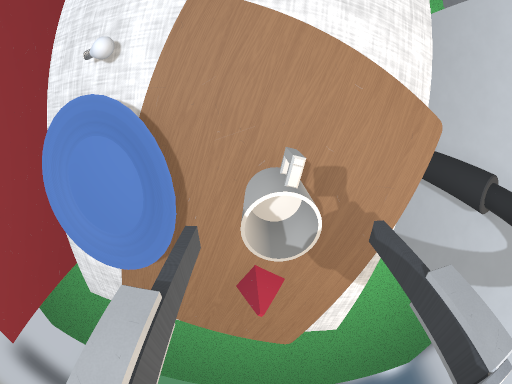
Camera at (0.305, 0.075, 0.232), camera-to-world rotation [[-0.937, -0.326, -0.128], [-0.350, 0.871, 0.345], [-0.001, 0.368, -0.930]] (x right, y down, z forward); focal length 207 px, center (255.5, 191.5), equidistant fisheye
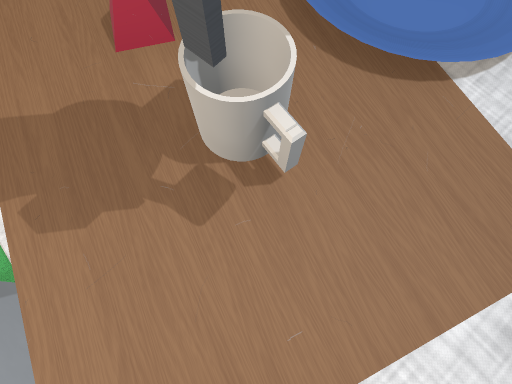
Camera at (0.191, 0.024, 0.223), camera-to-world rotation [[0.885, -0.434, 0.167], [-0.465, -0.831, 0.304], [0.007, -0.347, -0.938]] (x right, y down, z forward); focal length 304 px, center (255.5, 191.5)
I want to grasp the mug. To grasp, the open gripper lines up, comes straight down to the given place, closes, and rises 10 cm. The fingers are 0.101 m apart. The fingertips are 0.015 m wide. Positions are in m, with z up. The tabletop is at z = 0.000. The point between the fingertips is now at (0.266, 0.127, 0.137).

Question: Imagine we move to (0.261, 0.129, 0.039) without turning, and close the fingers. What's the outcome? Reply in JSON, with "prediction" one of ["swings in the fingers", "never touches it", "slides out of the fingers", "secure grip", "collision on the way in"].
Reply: {"prediction": "secure grip"}
